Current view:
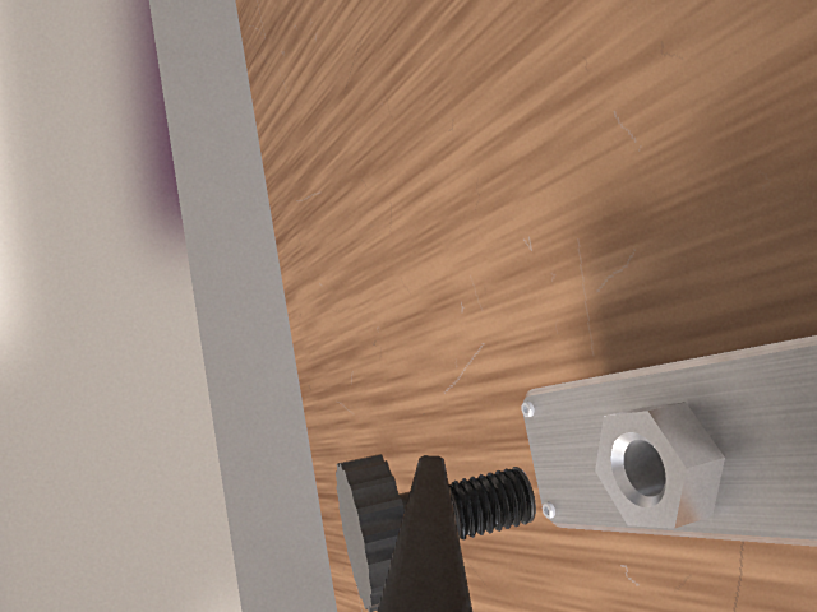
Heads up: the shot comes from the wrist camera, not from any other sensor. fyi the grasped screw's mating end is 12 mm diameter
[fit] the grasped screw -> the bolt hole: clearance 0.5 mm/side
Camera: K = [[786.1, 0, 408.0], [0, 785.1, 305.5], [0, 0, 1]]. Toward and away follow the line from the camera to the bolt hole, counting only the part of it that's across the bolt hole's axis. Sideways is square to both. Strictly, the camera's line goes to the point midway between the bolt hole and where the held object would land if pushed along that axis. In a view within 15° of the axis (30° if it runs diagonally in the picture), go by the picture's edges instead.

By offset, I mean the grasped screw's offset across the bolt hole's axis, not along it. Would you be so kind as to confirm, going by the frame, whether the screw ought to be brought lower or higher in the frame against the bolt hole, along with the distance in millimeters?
Lower, 1.2 mm

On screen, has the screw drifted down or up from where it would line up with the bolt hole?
Up

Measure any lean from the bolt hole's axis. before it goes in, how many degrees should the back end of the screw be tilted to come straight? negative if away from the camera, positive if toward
+13.9°

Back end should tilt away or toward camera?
toward

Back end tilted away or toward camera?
away

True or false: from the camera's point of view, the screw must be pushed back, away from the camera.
True

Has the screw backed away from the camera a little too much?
No
